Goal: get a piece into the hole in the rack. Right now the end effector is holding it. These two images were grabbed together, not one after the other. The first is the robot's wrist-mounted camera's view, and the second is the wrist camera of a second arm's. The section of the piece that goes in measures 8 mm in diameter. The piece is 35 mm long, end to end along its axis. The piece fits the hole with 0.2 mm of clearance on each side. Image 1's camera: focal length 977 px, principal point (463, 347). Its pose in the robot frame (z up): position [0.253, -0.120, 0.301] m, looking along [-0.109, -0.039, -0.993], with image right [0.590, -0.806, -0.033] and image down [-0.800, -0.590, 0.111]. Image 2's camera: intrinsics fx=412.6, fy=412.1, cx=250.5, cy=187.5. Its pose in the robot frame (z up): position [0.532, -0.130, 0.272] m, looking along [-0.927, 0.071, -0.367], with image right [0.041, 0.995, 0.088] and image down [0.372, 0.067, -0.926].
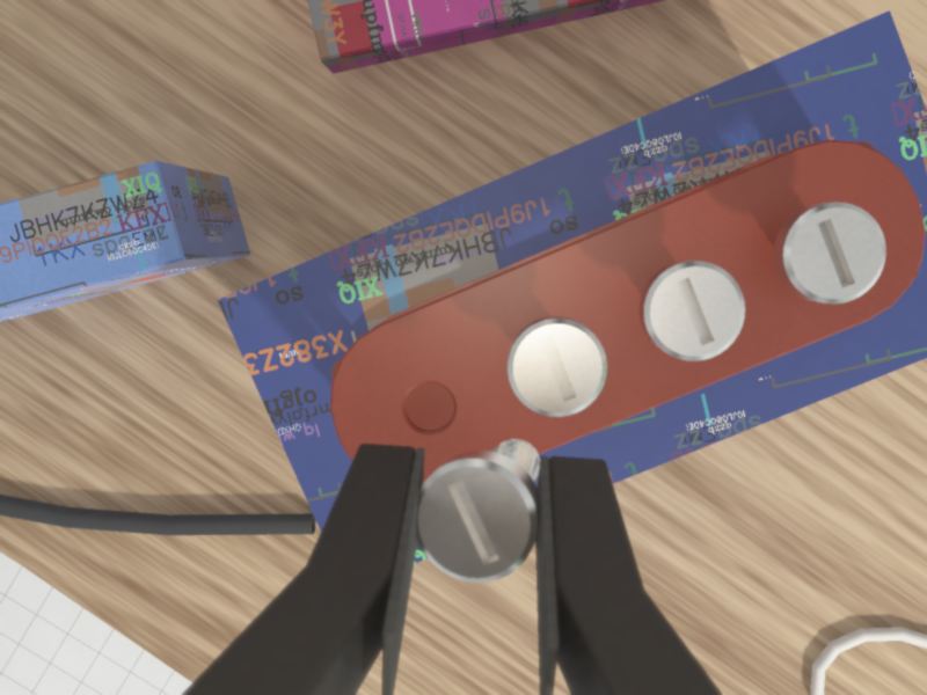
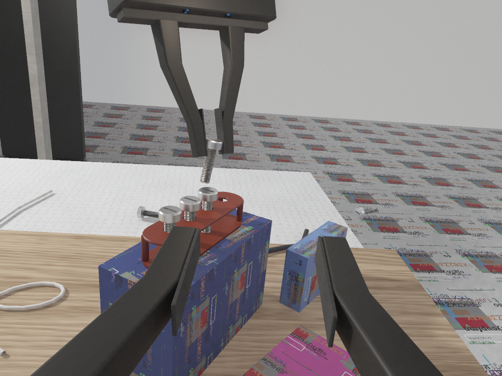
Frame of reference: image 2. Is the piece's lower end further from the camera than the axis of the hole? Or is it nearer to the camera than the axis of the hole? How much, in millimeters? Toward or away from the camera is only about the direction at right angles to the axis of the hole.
Nearer, 3.3 mm

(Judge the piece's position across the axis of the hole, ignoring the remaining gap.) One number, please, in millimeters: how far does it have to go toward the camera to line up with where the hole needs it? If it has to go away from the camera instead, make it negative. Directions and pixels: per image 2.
-3.3 mm

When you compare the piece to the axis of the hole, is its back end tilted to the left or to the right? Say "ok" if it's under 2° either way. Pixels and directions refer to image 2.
Right

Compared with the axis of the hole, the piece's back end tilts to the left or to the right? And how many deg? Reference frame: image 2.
Right, 8°

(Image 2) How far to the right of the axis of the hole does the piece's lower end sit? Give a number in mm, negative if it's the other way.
-15.2

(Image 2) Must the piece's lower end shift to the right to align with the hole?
Yes

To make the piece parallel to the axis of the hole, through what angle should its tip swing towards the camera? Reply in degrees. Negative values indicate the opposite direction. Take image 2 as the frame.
-4
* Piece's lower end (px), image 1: (515, 463)
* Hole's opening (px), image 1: (429, 407)
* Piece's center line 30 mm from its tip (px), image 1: (480, 512)
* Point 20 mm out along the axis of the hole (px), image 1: (420, 431)
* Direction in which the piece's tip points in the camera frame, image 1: [0.20, -0.09, 0.98]
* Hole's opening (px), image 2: (222, 199)
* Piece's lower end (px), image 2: (204, 182)
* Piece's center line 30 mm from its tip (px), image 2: (212, 145)
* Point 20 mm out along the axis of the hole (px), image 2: (224, 176)
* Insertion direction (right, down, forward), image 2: [-0.09, 0.93, 0.37]
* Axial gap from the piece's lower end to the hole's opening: 15.1 mm
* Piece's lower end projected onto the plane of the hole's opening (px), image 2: (203, 199)
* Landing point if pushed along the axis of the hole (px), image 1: (513, 443)

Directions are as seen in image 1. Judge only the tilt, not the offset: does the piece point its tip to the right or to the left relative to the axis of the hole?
Right

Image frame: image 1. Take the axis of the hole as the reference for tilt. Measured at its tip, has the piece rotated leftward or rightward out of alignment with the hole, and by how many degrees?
Rightward, 9°
